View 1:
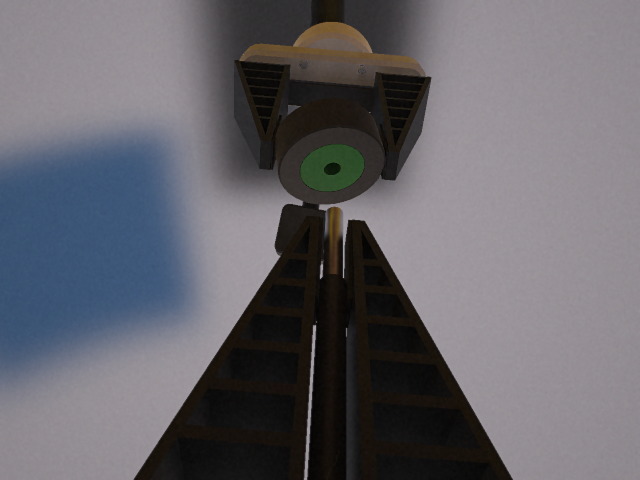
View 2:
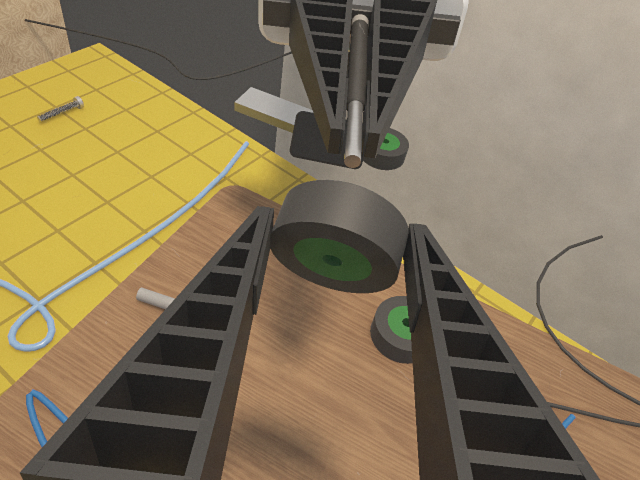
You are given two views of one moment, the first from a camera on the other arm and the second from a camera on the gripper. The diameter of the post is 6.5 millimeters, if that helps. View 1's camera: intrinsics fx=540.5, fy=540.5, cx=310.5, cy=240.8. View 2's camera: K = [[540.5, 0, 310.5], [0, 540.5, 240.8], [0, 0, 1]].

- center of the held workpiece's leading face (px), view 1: [332, 169]
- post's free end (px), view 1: [334, 214]
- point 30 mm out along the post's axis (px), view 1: [335, 171]
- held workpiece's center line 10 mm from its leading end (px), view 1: [328, 152]
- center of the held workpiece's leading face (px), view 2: [345, 219]
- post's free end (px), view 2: [352, 161]
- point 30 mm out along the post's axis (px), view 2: [349, 215]
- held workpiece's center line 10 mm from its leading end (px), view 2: [337, 242]
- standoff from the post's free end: 32.3 mm
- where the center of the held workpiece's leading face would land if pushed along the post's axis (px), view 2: [349, 160]
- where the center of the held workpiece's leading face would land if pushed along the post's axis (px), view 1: [330, 214]
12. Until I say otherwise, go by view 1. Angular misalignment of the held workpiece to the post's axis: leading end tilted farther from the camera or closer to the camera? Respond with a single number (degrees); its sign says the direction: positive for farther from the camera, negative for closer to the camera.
13
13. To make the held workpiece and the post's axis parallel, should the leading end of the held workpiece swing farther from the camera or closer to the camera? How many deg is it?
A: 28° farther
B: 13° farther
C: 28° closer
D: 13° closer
D
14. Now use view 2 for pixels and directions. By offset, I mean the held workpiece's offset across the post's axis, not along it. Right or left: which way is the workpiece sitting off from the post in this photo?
left
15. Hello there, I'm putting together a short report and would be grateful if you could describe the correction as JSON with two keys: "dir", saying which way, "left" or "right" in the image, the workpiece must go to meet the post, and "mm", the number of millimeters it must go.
{"dir": "right", "mm": 1.4}
